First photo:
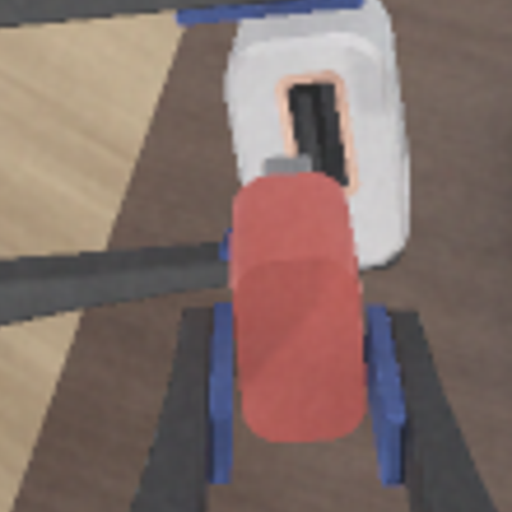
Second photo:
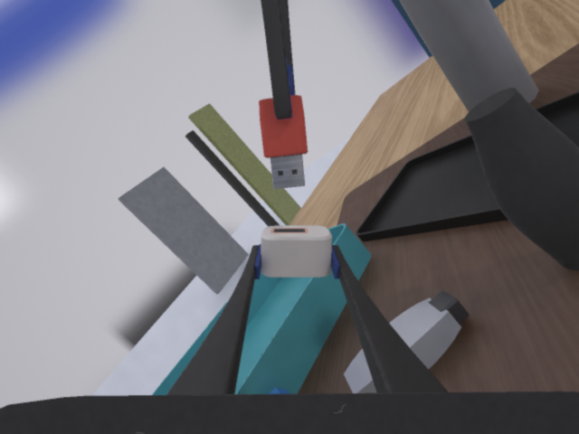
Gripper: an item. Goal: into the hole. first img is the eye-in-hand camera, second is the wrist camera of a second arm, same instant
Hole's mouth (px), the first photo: [318, 137]
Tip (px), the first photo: [291, 213]
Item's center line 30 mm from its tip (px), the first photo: [299, 340]
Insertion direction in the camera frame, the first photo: [0.07, -0.41, 0.91]
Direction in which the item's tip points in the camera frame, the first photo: [-0.01, -0.30, 0.95]
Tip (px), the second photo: [289, 187]
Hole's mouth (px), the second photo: [289, 230]
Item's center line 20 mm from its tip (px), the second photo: [284, 134]
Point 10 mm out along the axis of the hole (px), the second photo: [289, 206]
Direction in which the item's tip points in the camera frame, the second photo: [0.10, 0.98, 0.15]
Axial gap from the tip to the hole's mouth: 18 mm
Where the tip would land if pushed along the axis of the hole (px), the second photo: [289, 231]
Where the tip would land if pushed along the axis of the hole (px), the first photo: [302, 139]

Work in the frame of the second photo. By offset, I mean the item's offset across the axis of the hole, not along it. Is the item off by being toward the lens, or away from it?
Toward the lens, 2 mm.

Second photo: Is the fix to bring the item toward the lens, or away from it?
Away from the lens, 2 mm.

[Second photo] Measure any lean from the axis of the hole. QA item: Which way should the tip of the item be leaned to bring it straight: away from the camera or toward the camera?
The tip should be leaned 6° away from the camera.

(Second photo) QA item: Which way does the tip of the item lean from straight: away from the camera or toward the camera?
The tip leans 6° toward the camera.

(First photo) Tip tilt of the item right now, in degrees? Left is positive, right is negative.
+4°

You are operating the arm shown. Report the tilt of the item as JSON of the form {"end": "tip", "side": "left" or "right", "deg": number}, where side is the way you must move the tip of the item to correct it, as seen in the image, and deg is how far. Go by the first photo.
{"end": "tip", "side": "right", "deg": 4}

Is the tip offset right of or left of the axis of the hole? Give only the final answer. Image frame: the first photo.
Left
